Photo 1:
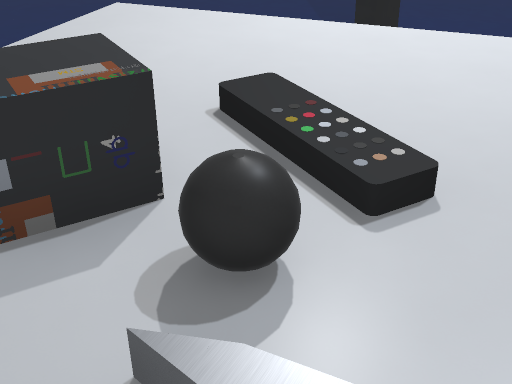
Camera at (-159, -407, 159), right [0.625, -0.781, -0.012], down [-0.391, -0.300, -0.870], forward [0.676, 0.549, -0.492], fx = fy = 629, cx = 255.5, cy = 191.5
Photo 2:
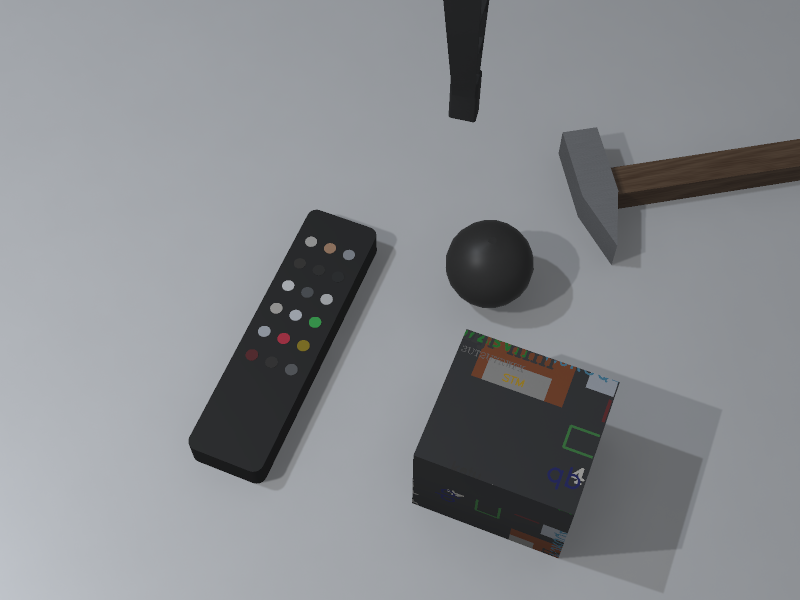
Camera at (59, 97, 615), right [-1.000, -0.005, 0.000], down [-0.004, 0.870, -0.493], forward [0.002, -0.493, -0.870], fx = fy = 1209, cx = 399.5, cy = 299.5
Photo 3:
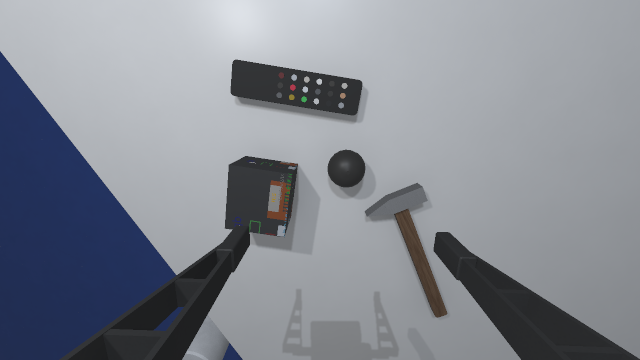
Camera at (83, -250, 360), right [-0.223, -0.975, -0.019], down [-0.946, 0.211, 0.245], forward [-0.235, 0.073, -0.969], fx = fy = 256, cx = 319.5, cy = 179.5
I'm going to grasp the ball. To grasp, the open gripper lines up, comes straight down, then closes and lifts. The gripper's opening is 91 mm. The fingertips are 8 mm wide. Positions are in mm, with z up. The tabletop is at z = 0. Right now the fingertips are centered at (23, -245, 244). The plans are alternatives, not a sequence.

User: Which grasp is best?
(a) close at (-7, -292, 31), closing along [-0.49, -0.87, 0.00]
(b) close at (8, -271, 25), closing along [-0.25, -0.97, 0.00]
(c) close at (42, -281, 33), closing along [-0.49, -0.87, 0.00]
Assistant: (b)

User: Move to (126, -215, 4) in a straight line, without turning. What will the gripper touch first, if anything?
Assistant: The remote
